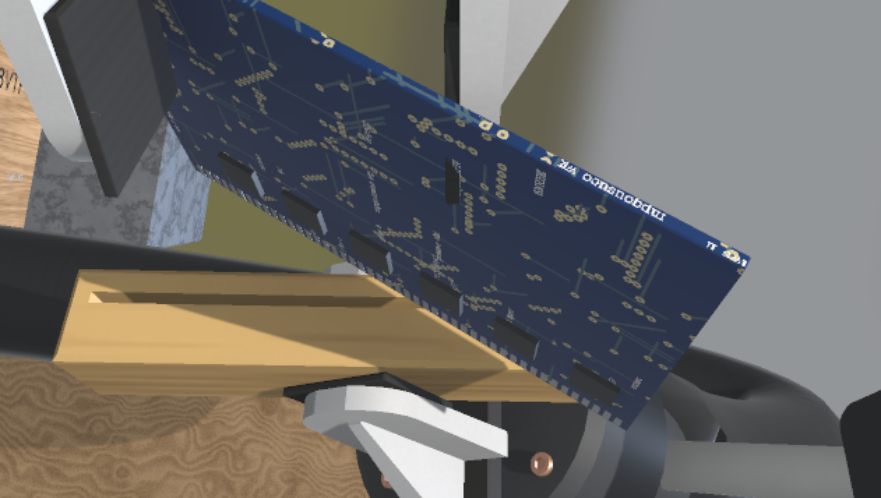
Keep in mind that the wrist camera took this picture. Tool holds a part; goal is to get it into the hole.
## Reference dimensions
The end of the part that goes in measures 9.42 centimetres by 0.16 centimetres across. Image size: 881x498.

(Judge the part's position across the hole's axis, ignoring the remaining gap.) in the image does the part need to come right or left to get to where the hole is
left
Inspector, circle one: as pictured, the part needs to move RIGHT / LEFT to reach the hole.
Left
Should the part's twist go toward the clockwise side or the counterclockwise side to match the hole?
counterclockwise
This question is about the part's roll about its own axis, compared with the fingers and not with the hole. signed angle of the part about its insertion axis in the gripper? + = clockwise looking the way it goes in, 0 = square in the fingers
+31°
